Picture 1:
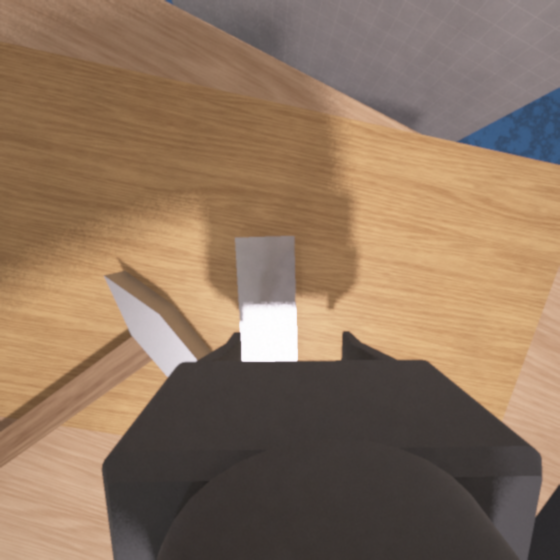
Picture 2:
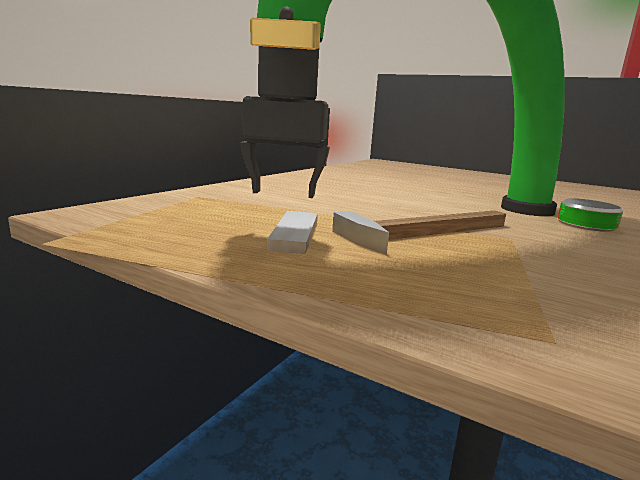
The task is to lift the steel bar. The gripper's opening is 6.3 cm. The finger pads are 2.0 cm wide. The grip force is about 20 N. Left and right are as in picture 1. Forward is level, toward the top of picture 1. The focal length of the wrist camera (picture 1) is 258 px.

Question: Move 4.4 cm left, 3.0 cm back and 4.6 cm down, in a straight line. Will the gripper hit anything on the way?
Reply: Yes.
